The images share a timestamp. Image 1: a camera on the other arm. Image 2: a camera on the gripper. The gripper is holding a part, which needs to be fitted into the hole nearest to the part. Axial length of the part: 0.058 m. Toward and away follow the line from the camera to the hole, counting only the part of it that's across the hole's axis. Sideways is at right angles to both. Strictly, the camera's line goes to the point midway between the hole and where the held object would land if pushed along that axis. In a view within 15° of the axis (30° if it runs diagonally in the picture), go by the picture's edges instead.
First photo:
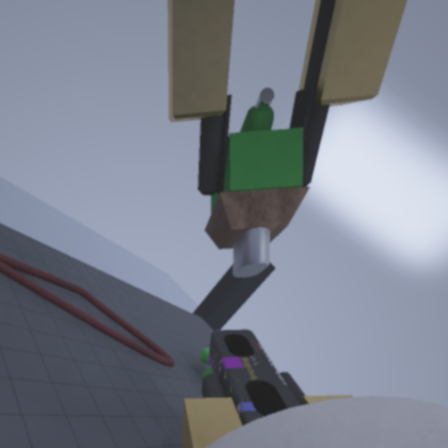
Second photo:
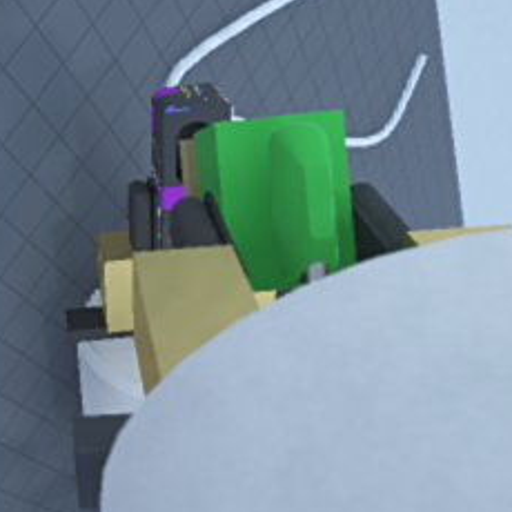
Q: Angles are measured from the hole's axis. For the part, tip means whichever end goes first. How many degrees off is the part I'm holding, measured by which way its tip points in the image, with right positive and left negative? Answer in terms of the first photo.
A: 11°

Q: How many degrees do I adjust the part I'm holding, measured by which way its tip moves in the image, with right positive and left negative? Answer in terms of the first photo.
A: -11°

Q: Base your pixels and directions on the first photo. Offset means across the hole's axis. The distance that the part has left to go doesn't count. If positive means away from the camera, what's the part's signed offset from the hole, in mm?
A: +2.0 mm

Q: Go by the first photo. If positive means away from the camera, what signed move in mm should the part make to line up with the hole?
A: -2.0 mm

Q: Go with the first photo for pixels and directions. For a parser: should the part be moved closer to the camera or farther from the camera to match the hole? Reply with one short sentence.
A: It should be moved closer to the camera.

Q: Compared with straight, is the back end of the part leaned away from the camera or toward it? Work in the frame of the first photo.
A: Away from the camera

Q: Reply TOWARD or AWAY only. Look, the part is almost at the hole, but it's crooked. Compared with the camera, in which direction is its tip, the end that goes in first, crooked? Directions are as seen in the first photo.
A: TOWARD

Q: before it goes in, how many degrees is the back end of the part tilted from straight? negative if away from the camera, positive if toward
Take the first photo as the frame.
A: -30°
